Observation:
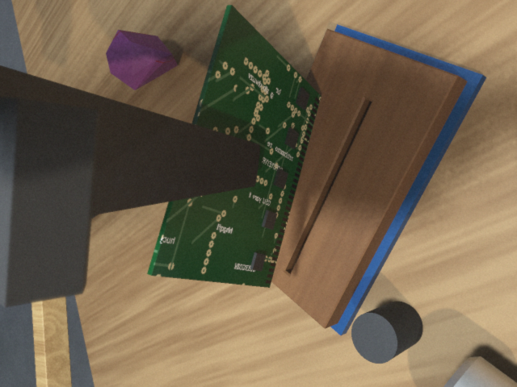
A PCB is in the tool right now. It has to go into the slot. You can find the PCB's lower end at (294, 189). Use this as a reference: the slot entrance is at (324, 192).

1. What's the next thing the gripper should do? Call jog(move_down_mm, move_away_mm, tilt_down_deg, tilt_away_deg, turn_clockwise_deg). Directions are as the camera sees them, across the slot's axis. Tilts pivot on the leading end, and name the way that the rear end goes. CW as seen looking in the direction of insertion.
jog(0.8, -5.0, 13, 9, 20)
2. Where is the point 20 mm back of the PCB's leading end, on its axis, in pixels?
(266, 174)
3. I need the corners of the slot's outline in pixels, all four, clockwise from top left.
(363, 99), (370, 102), (289, 273), (284, 269)
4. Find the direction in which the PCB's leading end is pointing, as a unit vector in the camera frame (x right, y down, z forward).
[0.51, 0.23, 0.83]
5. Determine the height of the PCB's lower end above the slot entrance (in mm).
11.5 mm
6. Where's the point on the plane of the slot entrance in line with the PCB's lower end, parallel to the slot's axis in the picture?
(312, 189)
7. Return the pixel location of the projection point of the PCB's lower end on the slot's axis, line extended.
(306, 192)
